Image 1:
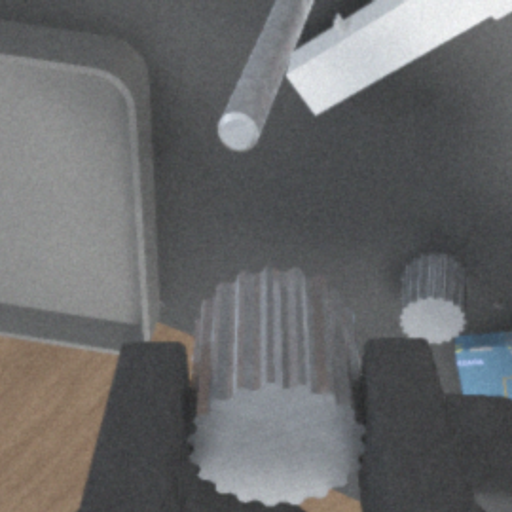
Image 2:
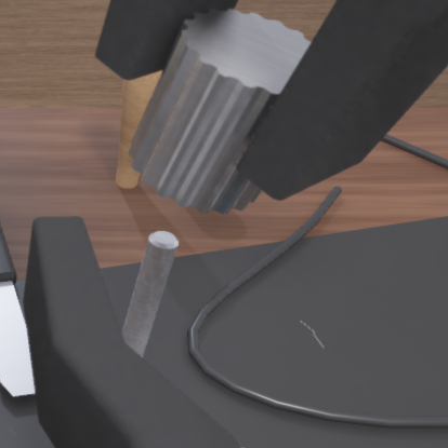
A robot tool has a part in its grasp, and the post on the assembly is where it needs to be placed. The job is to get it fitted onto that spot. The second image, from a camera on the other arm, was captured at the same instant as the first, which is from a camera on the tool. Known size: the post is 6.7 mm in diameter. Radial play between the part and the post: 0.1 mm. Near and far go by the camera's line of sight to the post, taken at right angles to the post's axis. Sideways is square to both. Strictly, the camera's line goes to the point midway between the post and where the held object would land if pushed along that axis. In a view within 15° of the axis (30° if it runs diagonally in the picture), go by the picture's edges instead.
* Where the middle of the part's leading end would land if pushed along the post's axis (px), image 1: (306,225)
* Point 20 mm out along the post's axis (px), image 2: (187,159)
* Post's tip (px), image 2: (164,237)
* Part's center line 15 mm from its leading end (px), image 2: (231,97)
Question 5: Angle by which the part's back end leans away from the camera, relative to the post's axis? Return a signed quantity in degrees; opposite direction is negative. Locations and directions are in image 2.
-6.3
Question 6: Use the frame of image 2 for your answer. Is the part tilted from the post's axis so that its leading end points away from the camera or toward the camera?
Away
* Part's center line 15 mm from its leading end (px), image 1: (276,402)
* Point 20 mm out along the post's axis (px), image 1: (207,203)
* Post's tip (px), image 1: (237,134)
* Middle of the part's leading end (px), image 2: (193,167)
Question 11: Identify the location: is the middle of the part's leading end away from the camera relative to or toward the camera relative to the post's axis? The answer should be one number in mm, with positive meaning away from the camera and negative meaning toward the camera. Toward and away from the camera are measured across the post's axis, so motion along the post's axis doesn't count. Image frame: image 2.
-19
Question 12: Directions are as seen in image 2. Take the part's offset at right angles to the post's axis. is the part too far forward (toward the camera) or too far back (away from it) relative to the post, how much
too far forward, 19 mm
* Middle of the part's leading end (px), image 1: (275,332)
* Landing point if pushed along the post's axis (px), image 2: (156,288)
